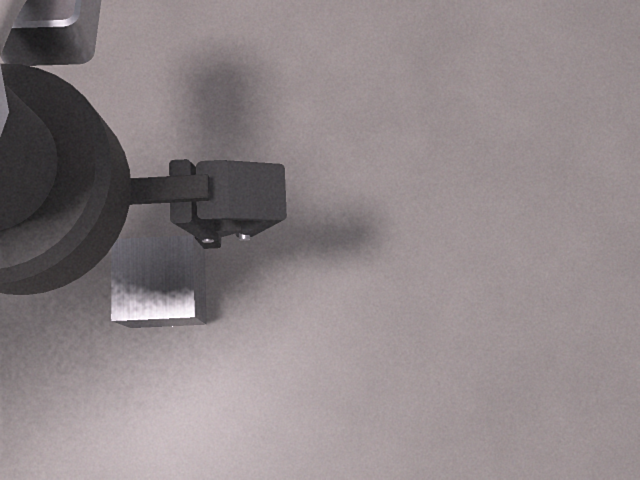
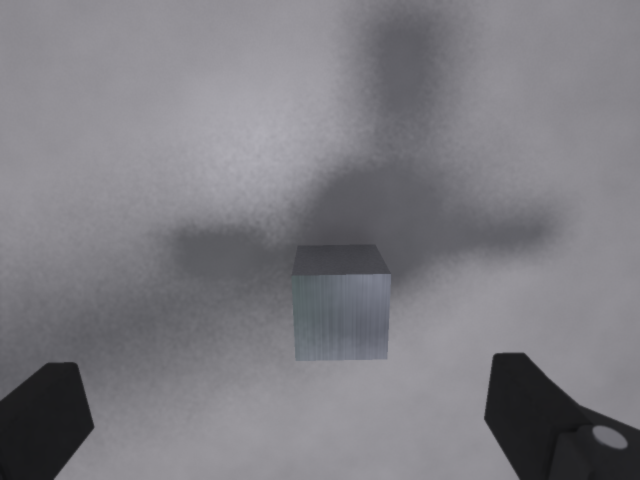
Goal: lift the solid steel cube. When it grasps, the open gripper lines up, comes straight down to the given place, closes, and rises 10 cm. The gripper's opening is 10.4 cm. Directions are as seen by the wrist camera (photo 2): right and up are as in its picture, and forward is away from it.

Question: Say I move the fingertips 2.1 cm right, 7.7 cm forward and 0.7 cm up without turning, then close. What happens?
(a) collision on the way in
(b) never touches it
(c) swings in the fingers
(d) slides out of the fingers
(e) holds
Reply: e

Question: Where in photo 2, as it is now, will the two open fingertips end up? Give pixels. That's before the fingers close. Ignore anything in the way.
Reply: (240, 307) and (451, 302)

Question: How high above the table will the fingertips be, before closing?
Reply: 2.4 cm

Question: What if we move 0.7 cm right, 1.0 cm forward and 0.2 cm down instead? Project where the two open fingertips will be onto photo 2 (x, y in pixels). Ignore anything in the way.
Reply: (136, 387) and (496, 379)

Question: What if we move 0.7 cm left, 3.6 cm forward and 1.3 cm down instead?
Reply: (137, 386) and (419, 380)

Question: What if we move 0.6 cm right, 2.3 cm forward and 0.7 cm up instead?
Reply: (153, 342) and (469, 335)

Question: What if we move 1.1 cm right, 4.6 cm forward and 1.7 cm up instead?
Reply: (195, 298) and (455, 292)

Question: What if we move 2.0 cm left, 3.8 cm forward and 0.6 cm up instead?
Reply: (104, 332) and (381, 326)
